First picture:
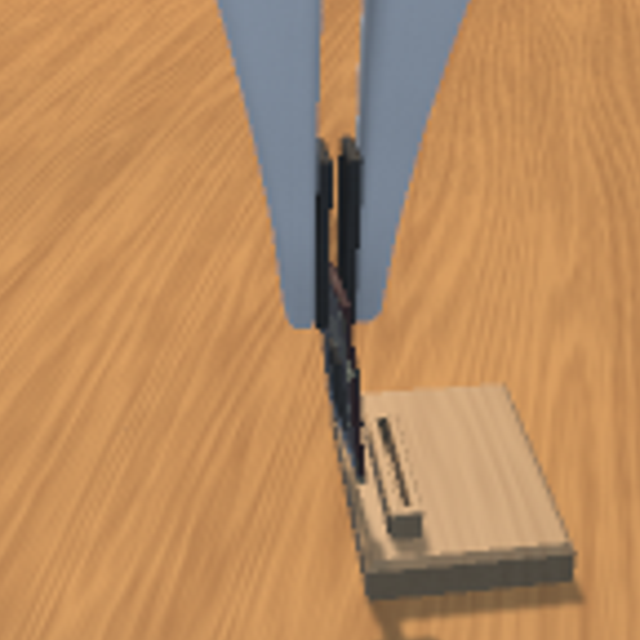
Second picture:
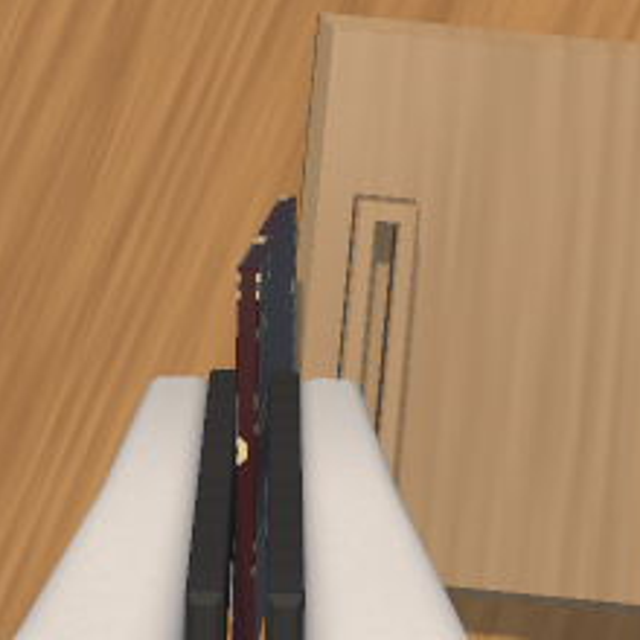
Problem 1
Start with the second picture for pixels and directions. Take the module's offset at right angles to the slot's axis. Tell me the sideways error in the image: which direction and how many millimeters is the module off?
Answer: Left, 8.3 mm

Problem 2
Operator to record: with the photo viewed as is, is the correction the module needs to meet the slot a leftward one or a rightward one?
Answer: Rightward

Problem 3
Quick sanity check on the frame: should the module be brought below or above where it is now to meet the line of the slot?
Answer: Below

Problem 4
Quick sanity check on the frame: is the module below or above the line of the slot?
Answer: Above

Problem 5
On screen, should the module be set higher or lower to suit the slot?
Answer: lower

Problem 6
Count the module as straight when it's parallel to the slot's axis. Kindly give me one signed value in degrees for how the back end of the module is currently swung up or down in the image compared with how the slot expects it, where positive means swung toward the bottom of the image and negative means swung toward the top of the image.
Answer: +1.7°

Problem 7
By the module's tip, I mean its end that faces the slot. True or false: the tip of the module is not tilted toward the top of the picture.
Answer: False

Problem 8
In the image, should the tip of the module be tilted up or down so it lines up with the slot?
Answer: down

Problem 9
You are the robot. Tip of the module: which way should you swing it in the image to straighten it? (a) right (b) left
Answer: b

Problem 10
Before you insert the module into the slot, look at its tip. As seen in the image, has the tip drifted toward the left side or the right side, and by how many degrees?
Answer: The right side, 4.7 degrees

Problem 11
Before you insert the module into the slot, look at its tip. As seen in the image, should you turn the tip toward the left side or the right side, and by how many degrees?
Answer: The left side, 4.7 degrees

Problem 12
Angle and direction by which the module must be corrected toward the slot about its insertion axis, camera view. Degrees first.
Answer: 4.6° clockwise
